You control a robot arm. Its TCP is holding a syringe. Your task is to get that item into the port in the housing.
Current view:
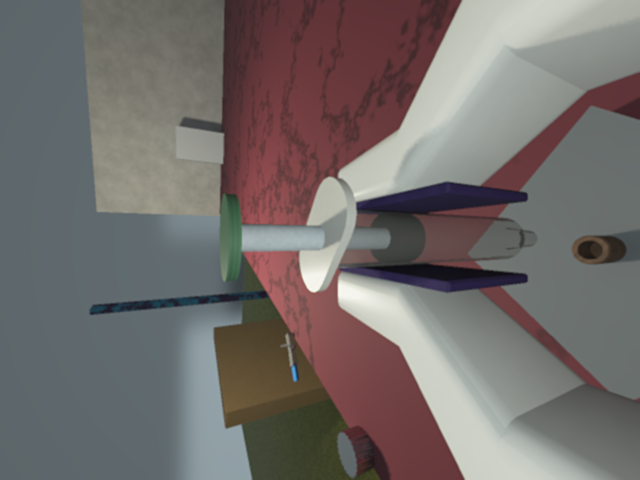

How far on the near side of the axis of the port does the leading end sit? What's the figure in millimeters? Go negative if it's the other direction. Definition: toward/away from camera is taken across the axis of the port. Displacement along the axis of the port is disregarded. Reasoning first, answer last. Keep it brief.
Leading end at (528, 238), port at (589, 249)
Gap along the axis ≈ 27.4 mm
Pushed straight in, it lands at (577, 238)
Its miss has a component of 11.5 px to the far side
Scale that way ≈ 4.32 px/mm
Offset = 11.5 / 4.32 = 2.7 mm
Answer: -2.7

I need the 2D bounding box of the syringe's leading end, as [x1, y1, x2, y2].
[519, 230, 537, 246]

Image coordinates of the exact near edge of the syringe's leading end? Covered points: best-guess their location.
(537, 238)

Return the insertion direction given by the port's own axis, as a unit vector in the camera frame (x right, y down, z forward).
[0.90, 0.00, 0.43]

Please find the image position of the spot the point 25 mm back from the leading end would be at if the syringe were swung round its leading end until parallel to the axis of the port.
(465, 238)

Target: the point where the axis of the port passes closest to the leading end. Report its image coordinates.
(540, 251)
